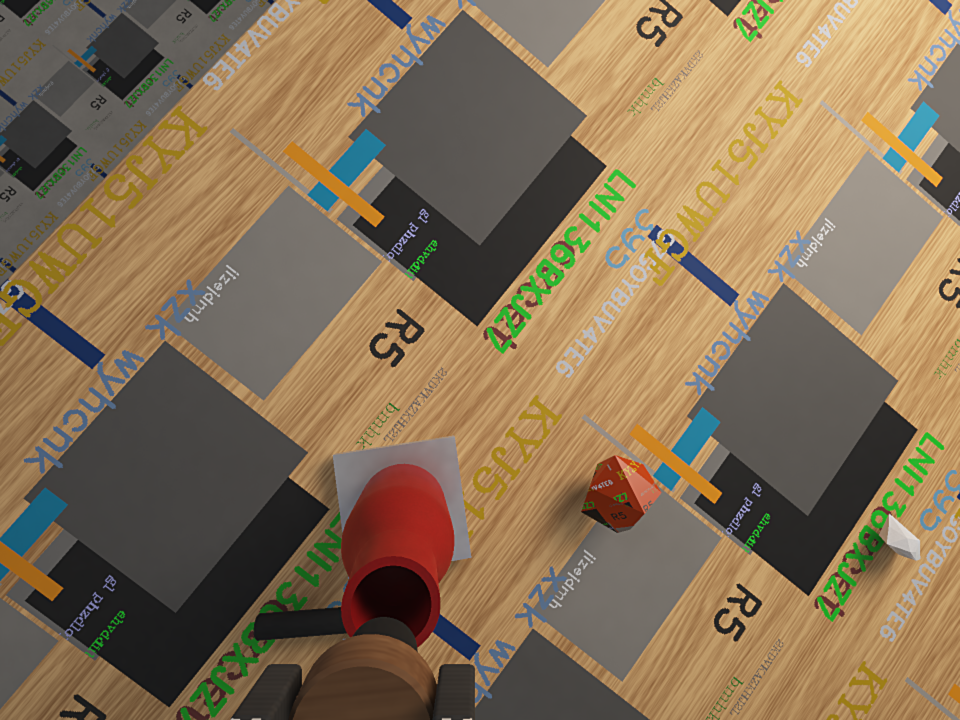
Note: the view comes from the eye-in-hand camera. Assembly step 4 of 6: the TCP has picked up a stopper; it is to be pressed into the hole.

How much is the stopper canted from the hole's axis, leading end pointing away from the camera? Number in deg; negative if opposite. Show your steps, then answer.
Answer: If it were straight, the stopper would be seen about 24° from end-on
It's seen about 30° from end-on
Its back end leans 30 - 24 = 6° farther from the camera, so its leading end points closer to the camera
So: -6
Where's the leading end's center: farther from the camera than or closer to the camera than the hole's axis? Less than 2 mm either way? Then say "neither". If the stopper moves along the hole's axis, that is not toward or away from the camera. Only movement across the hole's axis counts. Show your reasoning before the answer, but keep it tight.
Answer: Leading end at (383, 650), hole at (391, 606)
Gap along the axis ≈ 10.7 mm
Pushed straight in, it lands at (385, 632)
Its miss has a component of 26.4 px farther from the camera
Scale that way ≈ 3.76 px/mm
Offset = 26.4 / 3.76 = 7.0 mm
So: Farther
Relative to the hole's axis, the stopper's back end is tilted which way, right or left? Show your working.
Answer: Leading end at (383, 650)
20 mm back along its center line: (370, 701)
If it were straight, that would be at (377, 693)
The difference has a component of 6.7 px left
At about 4.62 px/mm, that's 6.7 / 4.62 = 1.5 mm
Its back end leans asin(1.5 / 20) = 4° that way, so its leading end points right
So: Left
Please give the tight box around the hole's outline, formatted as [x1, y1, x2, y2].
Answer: [350, 565, 431, 647]
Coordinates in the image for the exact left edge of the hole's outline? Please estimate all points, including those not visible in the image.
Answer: (351, 603)
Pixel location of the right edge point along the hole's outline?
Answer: (431, 609)
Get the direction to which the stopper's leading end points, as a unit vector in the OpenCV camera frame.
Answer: [-0.04, -0.02, 1.00]
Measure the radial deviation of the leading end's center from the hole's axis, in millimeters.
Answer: 7.1
